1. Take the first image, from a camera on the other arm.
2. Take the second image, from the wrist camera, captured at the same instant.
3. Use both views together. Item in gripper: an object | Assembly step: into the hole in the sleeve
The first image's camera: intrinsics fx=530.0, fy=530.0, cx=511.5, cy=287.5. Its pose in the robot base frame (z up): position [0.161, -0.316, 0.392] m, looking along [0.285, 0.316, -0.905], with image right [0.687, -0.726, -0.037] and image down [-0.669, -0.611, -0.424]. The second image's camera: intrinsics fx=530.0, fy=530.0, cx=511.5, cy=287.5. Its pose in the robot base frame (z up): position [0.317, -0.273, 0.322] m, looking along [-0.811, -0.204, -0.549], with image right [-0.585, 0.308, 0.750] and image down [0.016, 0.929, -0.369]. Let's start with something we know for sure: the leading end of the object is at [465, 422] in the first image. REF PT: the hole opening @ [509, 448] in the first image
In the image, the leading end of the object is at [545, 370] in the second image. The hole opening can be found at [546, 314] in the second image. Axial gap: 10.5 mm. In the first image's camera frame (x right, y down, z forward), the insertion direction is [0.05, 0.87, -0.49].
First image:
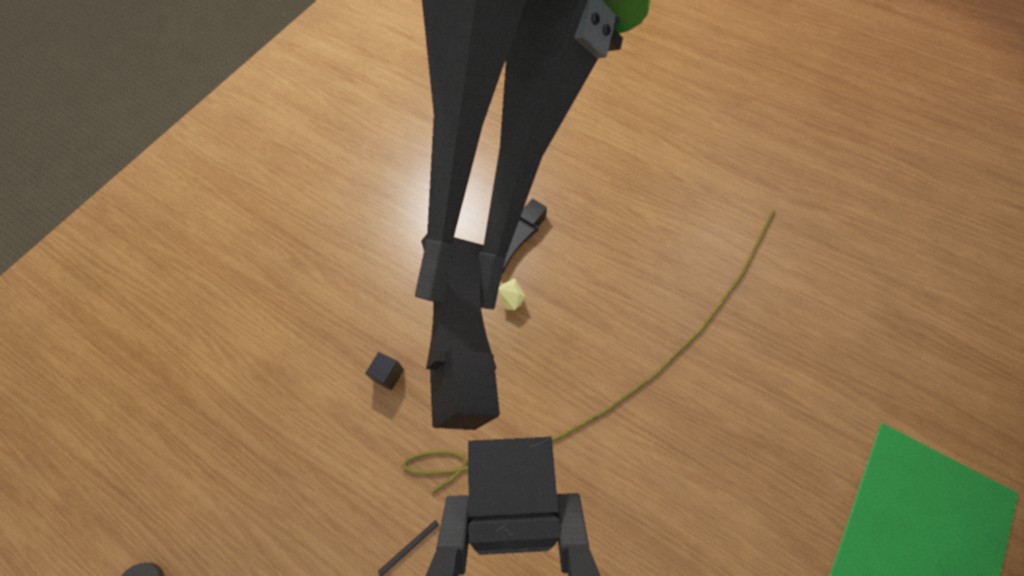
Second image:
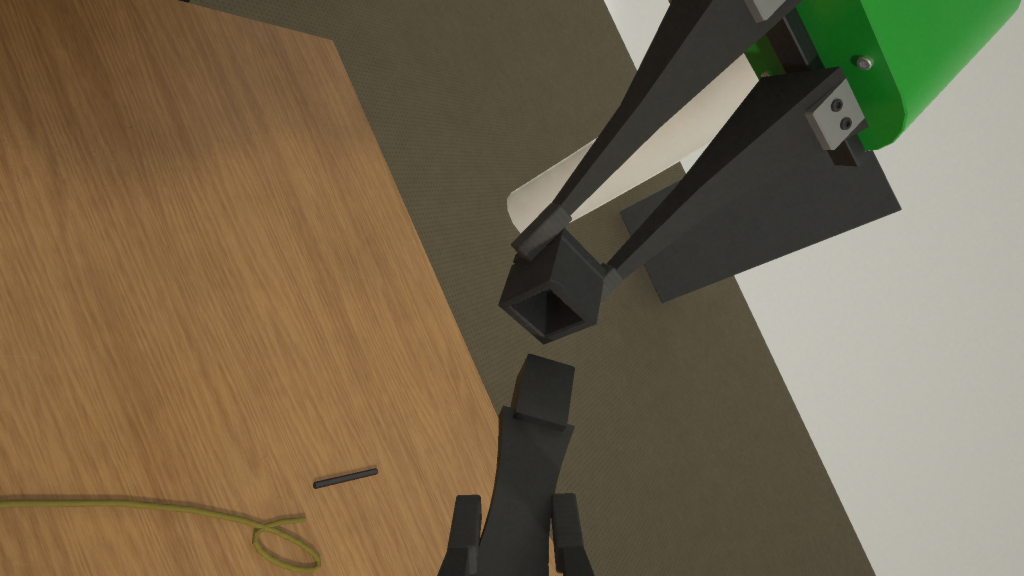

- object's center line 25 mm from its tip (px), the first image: [460, 348]
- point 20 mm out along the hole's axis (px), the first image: [506, 381]
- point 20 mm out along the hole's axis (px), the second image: [533, 365]
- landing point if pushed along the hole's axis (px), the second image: [551, 345]
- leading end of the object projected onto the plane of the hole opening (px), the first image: [466, 457]
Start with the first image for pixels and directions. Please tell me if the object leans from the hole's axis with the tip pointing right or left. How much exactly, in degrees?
3.7° right
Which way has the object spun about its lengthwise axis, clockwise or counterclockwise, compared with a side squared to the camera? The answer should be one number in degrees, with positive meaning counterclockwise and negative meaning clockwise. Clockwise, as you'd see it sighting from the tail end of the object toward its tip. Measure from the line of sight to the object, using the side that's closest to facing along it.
30.1
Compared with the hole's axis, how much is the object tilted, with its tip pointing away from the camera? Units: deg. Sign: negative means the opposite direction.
-0.3
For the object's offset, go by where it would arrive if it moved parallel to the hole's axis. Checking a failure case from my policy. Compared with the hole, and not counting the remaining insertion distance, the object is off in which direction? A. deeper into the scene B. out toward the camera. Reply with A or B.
A
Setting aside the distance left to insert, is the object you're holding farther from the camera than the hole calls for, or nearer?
Farther
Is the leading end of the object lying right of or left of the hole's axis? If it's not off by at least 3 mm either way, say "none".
left
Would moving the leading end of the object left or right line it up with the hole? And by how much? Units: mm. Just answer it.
12.8 mm right
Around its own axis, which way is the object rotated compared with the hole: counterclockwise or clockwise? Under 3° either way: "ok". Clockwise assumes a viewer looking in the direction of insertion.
counterclockwise
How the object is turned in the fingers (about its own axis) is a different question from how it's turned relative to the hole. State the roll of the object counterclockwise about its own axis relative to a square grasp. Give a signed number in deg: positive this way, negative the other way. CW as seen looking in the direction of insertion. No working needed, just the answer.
-14.5
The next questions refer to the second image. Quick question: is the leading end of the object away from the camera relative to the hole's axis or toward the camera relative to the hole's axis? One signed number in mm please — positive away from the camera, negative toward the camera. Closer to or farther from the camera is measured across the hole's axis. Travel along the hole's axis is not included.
15.4
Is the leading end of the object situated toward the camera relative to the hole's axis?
no
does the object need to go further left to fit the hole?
yes
